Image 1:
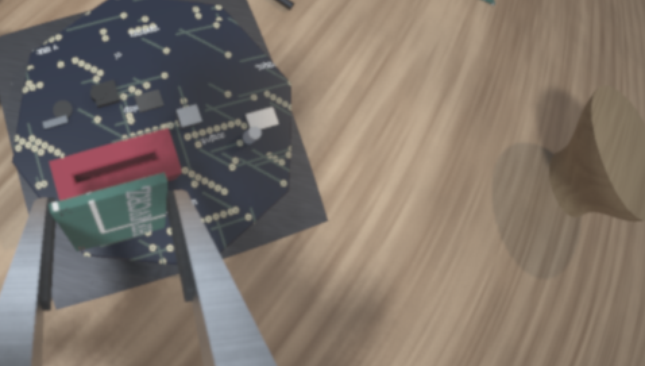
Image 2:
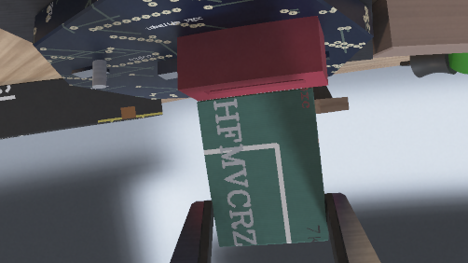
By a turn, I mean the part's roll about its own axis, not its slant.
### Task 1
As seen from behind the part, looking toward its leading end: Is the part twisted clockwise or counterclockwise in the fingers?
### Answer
counterclockwise

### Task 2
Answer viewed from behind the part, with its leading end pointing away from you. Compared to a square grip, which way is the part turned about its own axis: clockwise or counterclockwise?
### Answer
counterclockwise

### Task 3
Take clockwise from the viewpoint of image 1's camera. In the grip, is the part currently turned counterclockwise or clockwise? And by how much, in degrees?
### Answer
11.1° counterclockwise
